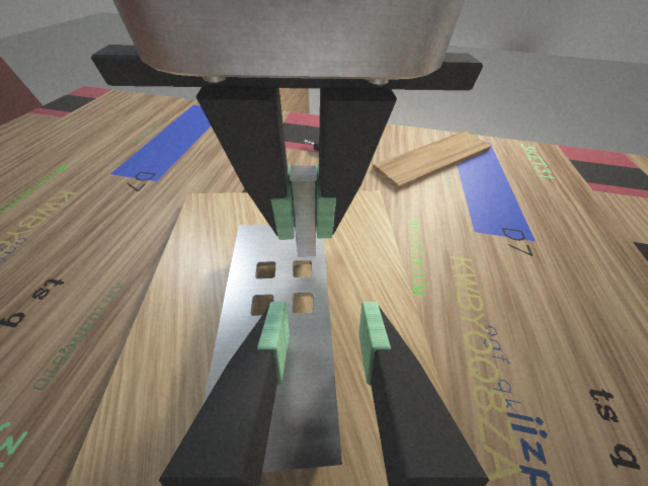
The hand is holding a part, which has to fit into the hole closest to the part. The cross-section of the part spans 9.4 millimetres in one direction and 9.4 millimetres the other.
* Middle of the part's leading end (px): [306, 249]
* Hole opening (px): [302, 268]
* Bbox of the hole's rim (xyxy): [292, 260, 311, 277]
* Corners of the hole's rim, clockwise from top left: [292, 260], [311, 260], [311, 276], [292, 277]
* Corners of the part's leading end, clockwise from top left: [297, 242], [315, 241], [315, 256], [297, 257]
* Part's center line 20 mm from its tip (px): [305, 222]
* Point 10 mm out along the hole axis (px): [301, 258]
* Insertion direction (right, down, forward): [-0.03, 0.60, 0.80]
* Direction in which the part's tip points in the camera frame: [-0.03, 0.62, 0.79]
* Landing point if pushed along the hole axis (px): [307, 266]
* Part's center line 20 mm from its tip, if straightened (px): [305, 223]
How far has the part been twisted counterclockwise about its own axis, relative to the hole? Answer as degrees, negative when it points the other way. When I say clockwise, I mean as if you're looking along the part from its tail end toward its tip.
0
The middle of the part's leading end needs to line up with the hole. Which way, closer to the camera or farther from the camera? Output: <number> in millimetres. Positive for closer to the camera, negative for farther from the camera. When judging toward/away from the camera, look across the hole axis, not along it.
+0.9
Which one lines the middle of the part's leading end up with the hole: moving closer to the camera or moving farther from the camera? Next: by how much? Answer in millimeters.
0.9 mm closer
